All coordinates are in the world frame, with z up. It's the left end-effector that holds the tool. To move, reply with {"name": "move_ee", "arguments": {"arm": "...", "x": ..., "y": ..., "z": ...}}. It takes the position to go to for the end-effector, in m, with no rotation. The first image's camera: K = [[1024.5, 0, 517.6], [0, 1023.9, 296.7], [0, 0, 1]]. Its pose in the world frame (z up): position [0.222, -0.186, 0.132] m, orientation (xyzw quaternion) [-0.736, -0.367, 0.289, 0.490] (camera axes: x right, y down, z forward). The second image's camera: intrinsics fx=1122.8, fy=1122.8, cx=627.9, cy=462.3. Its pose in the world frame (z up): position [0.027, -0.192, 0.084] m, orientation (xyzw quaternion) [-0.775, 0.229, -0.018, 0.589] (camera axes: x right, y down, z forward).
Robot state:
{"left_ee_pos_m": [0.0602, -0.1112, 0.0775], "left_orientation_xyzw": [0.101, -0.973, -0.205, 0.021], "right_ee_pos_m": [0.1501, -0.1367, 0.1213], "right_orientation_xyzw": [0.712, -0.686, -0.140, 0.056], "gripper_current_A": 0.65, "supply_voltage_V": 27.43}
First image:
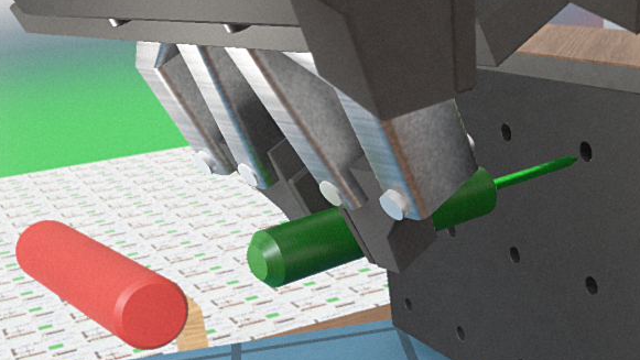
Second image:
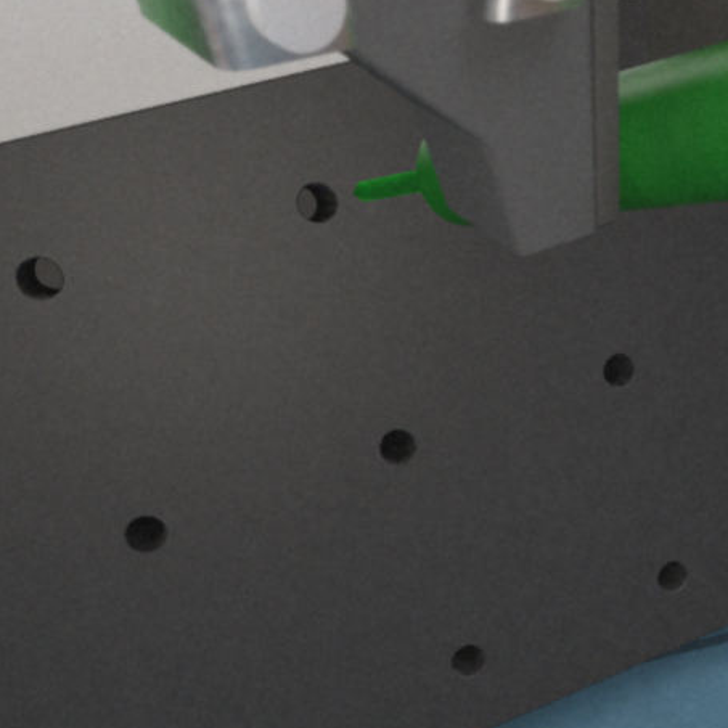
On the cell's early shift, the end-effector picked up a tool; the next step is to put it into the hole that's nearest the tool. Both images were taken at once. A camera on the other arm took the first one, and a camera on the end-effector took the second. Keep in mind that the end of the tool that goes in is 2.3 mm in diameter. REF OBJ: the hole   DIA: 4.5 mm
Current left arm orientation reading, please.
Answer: [0.101, -0.973, -0.205, 0.021]

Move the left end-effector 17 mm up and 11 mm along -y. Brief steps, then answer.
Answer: Now at [0.0602, -0.1112, 0.0775]
Move by [0.0000, -0.0110, 0.0170]
x: 0.0602 + 0.0000 = 0.0602
y: -0.1112 - 0.0110 = -0.1222
z: 0.0775 + 0.0170 = 0.0945
So: {"name": "move_ee", "arguments": {"arm": "left", "x": 0.0602, "y": -0.1222, "z": 0.0945}}

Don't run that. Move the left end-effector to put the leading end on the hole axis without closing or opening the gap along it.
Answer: {"name": "move_ee", "arguments": {"arm": "left", "x": 0.0564, "y": -0.1112, "z": 0.0774}}
